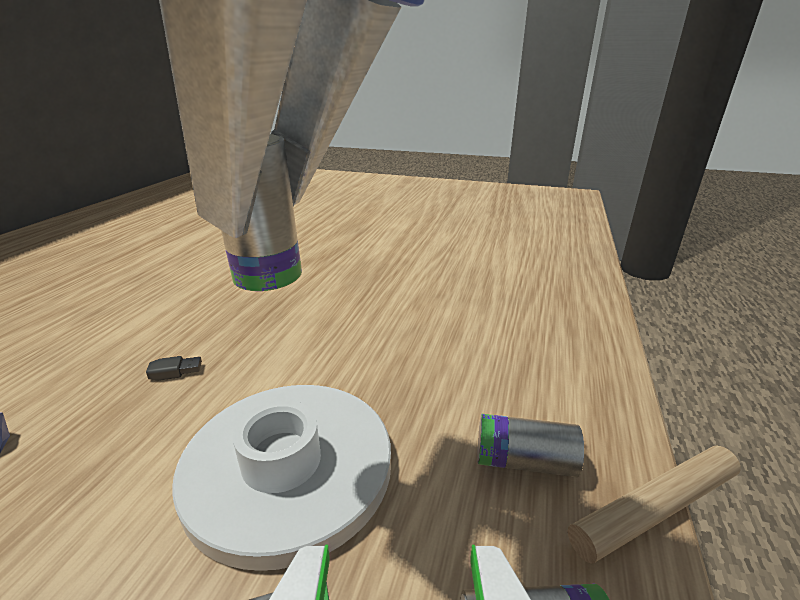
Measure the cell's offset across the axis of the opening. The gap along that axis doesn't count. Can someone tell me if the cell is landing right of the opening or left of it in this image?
It's landing right of it.
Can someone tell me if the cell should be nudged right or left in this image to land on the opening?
It should be nudged left.
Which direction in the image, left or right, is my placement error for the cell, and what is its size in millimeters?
Right, 8 mm
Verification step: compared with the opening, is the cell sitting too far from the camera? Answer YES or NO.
NO
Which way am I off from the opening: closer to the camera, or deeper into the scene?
Closer to the camera.
